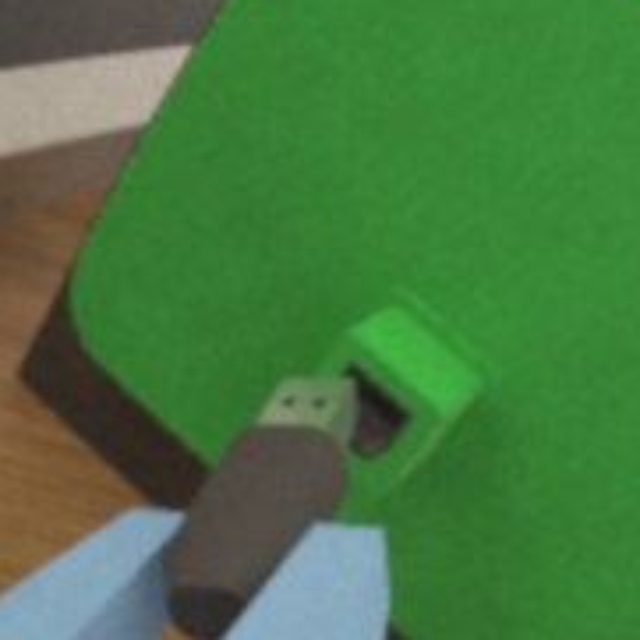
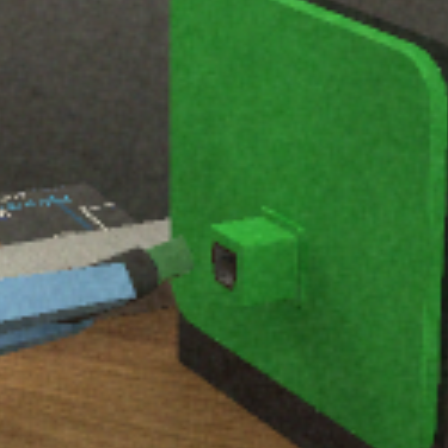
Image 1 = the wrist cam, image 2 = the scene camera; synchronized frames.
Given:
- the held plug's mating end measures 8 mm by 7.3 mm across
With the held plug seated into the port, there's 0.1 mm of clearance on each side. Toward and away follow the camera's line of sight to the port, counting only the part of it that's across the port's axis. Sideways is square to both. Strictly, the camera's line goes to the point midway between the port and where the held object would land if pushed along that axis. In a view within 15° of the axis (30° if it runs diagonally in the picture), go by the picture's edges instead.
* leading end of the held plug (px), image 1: (323, 405)
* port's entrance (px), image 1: (362, 415)
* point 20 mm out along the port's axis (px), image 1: (282, 474)
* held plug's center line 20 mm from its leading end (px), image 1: (266, 507)
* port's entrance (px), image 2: (224, 266)
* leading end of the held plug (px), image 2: (181, 256)
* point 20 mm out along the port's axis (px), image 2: (141, 280)
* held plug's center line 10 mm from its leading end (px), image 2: (146, 269)
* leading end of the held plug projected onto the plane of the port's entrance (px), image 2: (217, 249)
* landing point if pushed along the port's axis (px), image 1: (358, 382)
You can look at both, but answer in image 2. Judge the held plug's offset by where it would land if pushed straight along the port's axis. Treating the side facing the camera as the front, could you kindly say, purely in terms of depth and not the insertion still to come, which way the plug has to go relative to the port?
Toward the front
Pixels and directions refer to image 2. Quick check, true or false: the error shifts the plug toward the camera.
False
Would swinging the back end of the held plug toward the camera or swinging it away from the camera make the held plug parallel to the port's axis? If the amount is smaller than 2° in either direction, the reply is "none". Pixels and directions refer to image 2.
away
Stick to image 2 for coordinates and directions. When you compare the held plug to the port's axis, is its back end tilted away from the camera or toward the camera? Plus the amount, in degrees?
11° toward
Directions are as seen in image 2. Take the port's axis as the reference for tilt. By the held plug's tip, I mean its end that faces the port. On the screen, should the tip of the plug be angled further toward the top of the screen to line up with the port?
No
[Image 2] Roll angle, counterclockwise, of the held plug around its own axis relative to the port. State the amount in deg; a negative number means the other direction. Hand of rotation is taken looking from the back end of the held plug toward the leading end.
+37
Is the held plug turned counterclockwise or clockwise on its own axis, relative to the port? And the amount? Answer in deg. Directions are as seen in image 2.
37° counterclockwise
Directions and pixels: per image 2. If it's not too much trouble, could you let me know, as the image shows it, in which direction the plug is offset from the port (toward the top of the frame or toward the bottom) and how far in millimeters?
Toward the top of the frame, 3.9 mm
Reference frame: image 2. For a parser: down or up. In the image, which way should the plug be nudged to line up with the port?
down
